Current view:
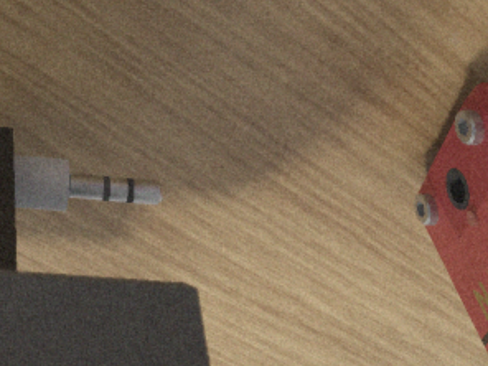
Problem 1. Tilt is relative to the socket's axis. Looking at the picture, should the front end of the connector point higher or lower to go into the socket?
higher

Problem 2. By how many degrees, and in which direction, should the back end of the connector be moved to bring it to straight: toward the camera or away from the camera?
4°, away from the camera

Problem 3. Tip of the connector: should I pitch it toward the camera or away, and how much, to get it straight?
Toward, 4°

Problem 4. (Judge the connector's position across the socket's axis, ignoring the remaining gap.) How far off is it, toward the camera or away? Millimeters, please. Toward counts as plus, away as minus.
-1.9 mm

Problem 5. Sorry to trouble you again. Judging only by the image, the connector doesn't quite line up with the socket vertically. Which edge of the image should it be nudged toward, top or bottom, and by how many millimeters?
Top, 0.7 mm
